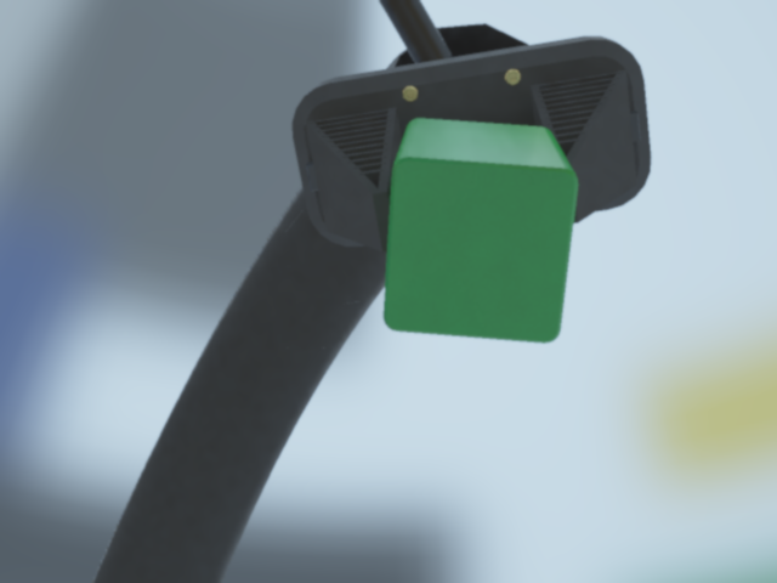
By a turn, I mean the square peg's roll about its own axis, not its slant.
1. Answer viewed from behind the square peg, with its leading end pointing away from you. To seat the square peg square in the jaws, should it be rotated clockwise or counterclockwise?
Clockwise
